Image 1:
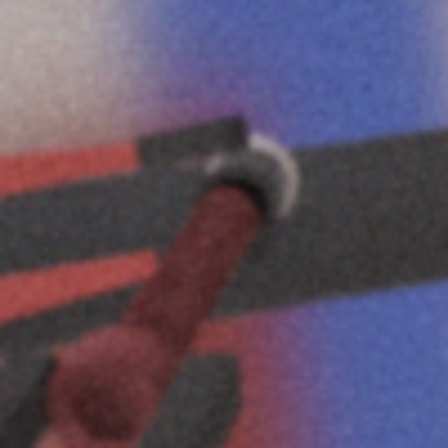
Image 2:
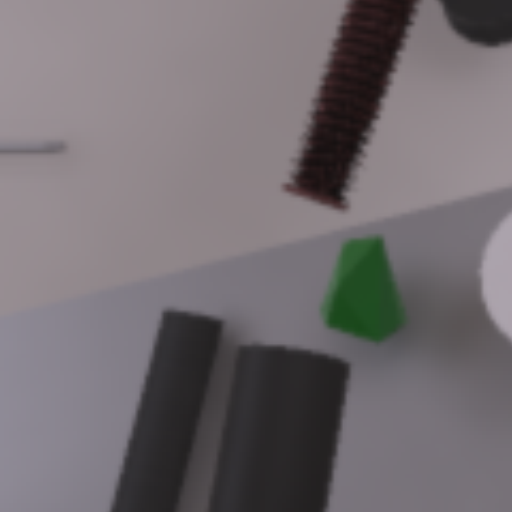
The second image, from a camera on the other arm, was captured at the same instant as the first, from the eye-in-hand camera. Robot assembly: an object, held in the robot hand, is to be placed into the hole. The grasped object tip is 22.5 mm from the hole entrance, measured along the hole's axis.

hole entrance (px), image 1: (234, 208)
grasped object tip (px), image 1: (227, 217)
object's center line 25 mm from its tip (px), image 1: (185, 285)
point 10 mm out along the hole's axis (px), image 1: (230, 216)
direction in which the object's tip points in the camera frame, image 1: [0.02, -0.28, 0.96]
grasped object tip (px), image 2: (314, 200)
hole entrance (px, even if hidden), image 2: (294, 357)
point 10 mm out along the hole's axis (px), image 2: (307, 286)
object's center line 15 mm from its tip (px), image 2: (349, 99)
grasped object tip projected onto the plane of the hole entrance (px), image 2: (286, 358)
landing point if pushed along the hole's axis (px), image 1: (238, 199)

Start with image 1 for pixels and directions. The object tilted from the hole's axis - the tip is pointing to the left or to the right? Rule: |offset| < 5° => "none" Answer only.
right

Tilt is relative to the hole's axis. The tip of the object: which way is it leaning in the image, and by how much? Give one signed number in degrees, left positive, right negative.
-8.9°

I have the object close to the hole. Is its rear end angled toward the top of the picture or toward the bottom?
Bottom

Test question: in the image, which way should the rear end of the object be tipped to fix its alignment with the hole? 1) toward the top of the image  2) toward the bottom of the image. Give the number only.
1

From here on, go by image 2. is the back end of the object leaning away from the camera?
no

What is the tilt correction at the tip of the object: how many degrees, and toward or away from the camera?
15.1° toward the camera

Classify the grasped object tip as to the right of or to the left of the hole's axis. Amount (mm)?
1.1 mm left
